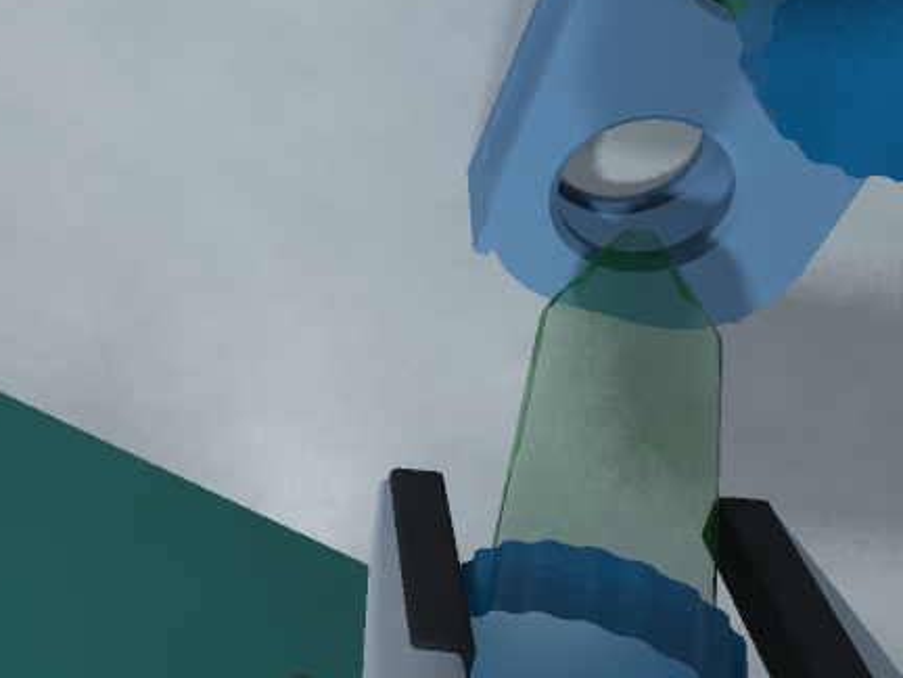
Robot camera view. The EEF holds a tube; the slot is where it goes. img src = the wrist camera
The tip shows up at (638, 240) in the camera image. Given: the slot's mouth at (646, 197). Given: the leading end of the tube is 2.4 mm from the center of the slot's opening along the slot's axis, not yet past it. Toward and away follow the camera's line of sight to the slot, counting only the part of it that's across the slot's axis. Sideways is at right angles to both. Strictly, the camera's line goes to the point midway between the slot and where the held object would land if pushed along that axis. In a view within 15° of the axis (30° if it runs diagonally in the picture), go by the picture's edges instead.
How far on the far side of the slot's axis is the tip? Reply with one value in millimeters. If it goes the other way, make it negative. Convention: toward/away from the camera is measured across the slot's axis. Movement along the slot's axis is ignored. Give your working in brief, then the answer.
Tip at (638, 240), slot at (646, 197)
Gap along the axis ≈ 2.4 mm
Pushed straight in, it lands at (636, 233)
Its miss has a component of 31.2 px further from the camera
Scale that way ≈ 4.8 px/mm
Offset = 31.2 / 4.8 = 6.5 mm
Answer: +6.5
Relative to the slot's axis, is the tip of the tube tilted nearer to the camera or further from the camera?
Nearer
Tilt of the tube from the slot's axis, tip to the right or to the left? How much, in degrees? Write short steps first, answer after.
Tip at (638, 240)
50 mm back along its center line: (609, 482)
If it were straight, that would be at (714, 462)
The difference has a component of 108.3 px to the left
At about 8.07 px/mm, that's 108.3 / 8.07 = 13.4 mm
Its rear end leans asin(13.4 / 50) = 16° that way, so its tip points to the right
Answer: Right, 16°
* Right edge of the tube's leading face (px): (659, 238)
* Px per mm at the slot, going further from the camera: 4.9
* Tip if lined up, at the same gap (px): (648, 205)
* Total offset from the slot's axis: 7.3 mm
